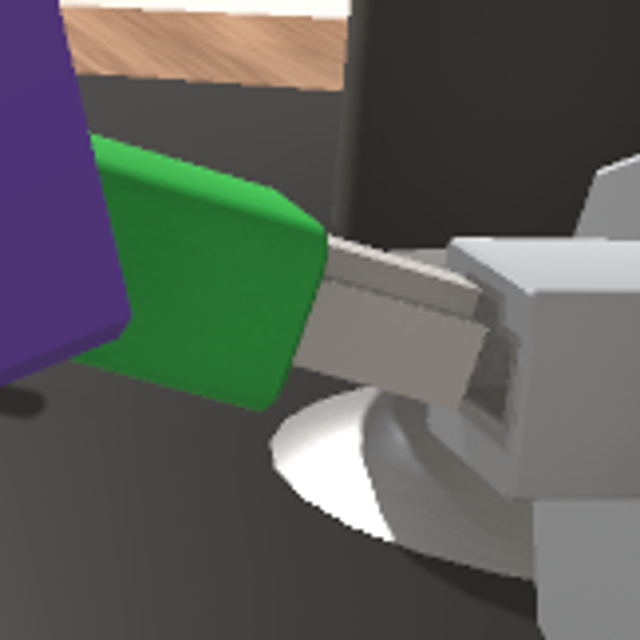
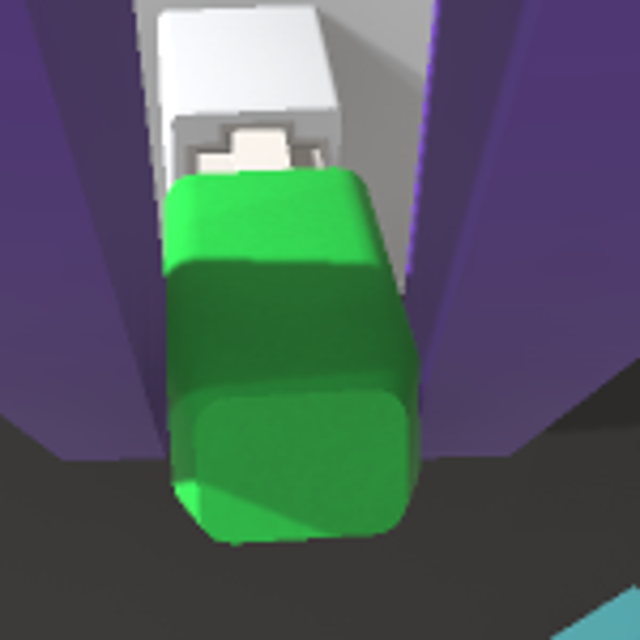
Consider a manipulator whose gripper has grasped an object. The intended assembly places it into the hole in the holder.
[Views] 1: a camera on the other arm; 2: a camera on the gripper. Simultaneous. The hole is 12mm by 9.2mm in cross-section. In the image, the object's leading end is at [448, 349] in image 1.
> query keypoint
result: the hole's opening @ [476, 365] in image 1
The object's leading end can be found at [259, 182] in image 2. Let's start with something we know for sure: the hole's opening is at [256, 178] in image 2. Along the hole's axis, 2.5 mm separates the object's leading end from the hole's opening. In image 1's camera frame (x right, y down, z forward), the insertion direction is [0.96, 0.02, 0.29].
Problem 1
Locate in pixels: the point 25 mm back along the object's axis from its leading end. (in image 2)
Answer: [275, 290]

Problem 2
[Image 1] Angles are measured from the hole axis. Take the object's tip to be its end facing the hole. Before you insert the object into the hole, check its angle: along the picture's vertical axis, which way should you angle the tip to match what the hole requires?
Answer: Up

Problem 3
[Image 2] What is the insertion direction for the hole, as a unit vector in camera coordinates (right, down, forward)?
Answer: [-0.13, -0.64, 0.76]

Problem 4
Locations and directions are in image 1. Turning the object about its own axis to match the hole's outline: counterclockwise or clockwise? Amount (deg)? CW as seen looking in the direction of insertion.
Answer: clockwise, 1°

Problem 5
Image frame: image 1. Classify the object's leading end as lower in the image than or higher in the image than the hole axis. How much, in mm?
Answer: higher, 1.2 mm

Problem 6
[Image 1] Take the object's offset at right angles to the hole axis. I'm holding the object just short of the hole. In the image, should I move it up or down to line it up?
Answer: down

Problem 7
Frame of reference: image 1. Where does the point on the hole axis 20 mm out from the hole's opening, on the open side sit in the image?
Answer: [231, 365]

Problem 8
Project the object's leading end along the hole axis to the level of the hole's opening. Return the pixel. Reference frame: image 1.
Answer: [478, 349]

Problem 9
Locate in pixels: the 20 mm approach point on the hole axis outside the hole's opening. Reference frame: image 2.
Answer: [277, 307]

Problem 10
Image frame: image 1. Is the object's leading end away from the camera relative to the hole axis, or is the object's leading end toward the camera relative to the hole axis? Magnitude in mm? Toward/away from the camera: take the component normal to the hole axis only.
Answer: toward, 0.4 mm

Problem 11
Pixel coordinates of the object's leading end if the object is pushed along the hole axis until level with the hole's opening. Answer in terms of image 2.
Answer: [256, 167]

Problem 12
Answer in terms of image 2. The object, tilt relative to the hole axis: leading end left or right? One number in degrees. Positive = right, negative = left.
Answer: 0
